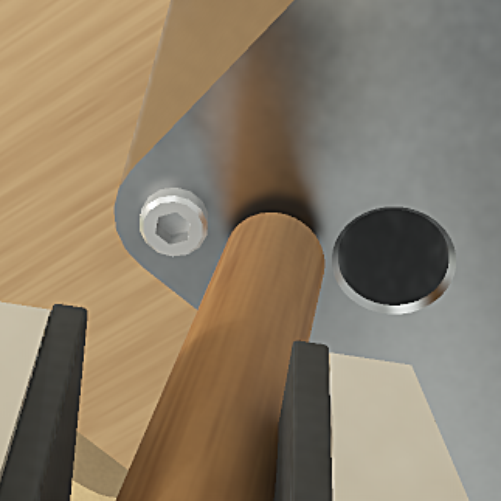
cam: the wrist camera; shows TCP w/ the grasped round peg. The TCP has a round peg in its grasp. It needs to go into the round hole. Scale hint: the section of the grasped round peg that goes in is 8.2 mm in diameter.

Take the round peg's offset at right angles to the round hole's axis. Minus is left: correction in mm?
9.7 mm
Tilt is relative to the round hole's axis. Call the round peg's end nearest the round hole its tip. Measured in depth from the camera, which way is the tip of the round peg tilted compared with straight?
Away from the camera
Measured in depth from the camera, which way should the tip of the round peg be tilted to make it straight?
Toward the camera
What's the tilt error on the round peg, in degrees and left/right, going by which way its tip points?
6.1° right
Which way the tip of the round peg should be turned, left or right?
It should be turned to the left.
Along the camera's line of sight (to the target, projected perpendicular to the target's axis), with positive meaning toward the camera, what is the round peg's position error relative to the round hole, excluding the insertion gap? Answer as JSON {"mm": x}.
{"mm": 1.8}
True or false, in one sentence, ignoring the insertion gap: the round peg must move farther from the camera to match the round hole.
True, it must move farther from the camera.
